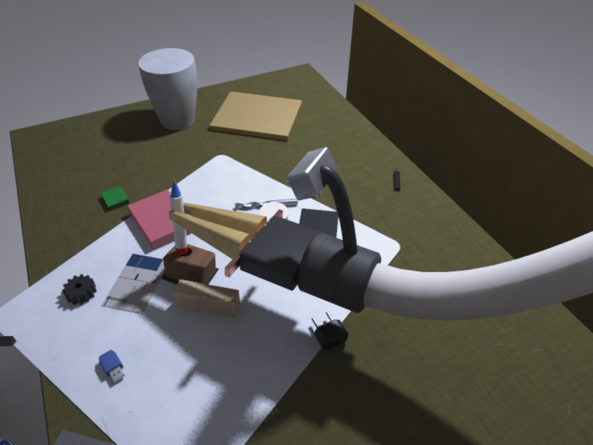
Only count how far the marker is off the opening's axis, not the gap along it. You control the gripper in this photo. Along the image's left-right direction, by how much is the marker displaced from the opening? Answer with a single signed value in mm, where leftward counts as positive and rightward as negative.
+3.6 mm
